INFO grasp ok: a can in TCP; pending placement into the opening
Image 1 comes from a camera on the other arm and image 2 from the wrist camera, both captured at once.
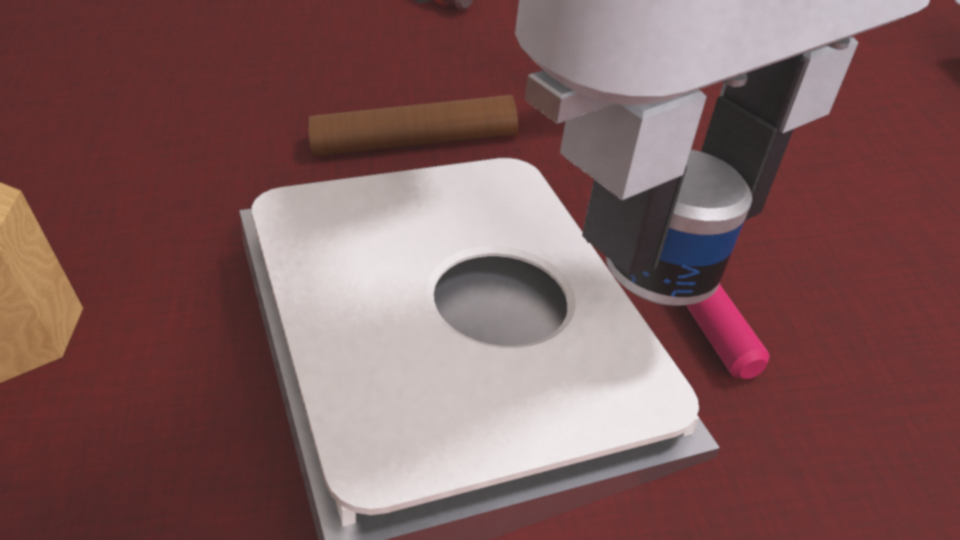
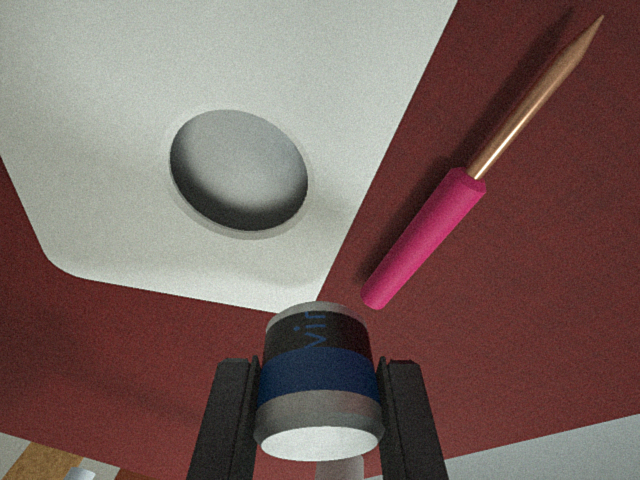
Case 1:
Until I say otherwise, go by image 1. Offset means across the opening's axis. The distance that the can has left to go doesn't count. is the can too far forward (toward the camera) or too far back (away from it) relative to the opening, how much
too far forward, 5 mm
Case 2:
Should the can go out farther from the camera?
Yes
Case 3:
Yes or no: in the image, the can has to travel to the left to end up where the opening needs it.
Yes
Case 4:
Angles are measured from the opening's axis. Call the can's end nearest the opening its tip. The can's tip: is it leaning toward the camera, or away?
toward
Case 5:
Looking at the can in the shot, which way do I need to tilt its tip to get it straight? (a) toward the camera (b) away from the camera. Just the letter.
b
